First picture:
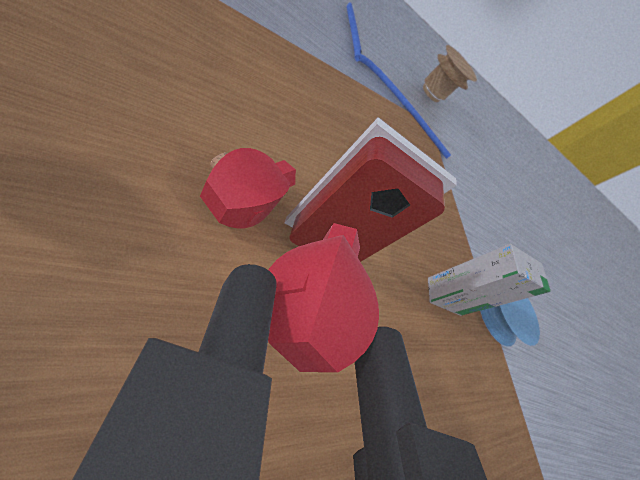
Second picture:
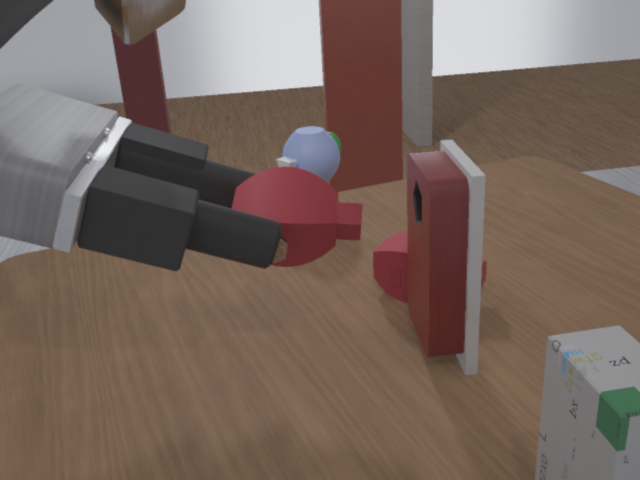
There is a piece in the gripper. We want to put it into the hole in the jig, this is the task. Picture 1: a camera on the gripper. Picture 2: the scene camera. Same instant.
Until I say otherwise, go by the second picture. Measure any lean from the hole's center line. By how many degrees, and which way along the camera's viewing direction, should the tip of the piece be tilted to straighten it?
6° away from the camera
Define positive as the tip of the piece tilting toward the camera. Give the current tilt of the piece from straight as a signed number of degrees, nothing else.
6
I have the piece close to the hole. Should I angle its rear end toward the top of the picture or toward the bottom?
Bottom
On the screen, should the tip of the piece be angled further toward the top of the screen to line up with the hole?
Yes
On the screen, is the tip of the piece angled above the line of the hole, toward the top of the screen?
No
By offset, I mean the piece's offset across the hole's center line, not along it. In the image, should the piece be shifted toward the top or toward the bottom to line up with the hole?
Toward the top
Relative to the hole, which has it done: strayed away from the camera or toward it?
away
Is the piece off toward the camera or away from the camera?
away from the camera
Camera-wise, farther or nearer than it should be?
Farther
